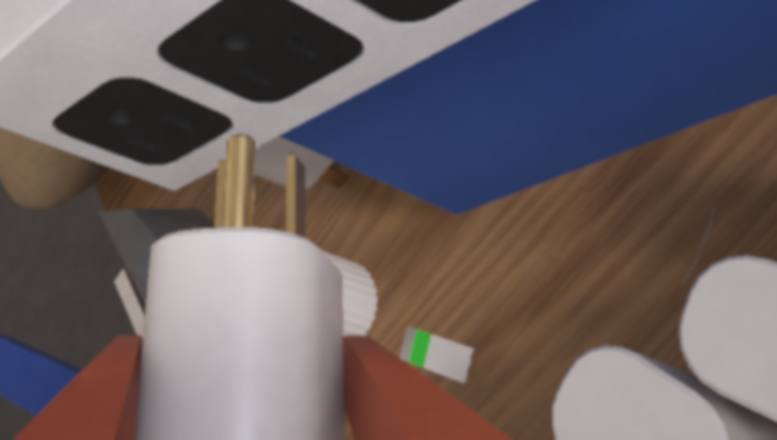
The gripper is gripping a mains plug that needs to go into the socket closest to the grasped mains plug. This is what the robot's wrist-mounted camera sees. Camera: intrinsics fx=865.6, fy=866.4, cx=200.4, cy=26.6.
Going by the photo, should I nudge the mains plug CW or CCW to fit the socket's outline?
Nudge it 28.7° CCW.
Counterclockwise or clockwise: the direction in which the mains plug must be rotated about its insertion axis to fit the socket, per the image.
counterclockwise
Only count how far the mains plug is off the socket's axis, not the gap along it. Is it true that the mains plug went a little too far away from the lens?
Yes
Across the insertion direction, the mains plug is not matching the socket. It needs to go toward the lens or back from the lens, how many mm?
Toward the lens, 2.0 mm.
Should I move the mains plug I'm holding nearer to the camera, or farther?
I should move it nearer.
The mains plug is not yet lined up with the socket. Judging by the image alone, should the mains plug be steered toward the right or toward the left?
Toward the right
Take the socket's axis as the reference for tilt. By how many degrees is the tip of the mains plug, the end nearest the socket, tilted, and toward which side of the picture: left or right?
3.5° to the right
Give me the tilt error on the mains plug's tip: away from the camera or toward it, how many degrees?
Toward the camera, 6.2°
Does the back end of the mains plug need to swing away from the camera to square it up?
No
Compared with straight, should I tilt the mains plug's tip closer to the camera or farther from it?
Farther from the camera.
